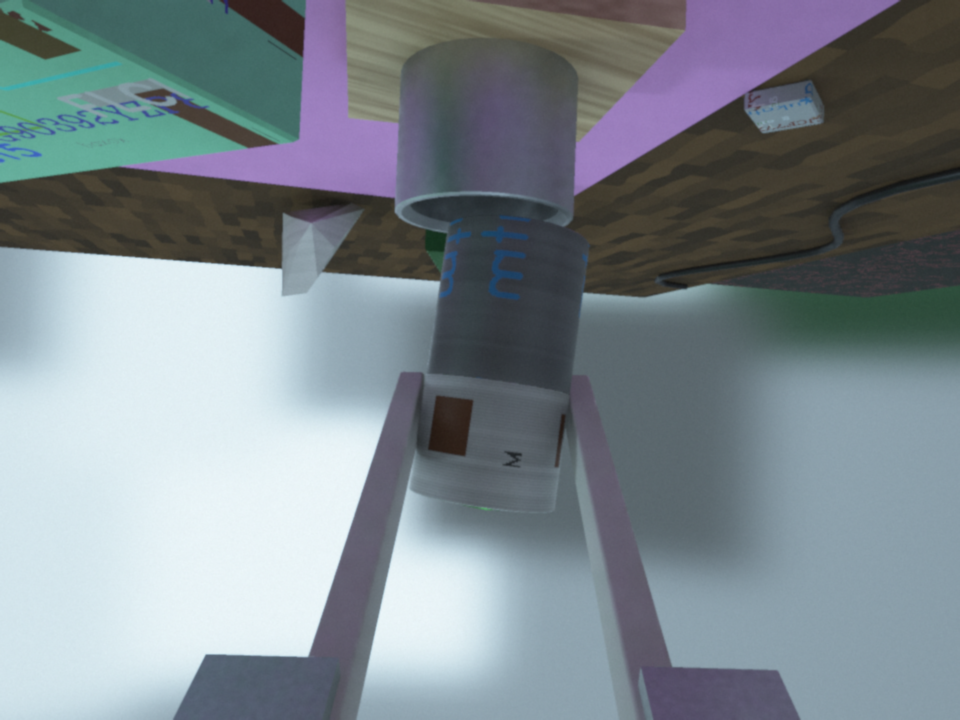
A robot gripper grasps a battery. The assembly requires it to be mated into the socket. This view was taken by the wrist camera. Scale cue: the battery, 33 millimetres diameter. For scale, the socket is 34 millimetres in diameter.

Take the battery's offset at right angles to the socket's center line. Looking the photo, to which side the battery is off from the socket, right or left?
Right
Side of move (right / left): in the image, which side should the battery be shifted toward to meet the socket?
Left
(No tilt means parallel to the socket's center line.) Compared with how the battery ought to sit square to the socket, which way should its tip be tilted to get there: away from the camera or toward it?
Toward it
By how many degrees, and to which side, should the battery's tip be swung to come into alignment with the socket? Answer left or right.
6 degrees, left
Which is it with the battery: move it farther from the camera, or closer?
Move it closer to the camera, 1.8 mm.
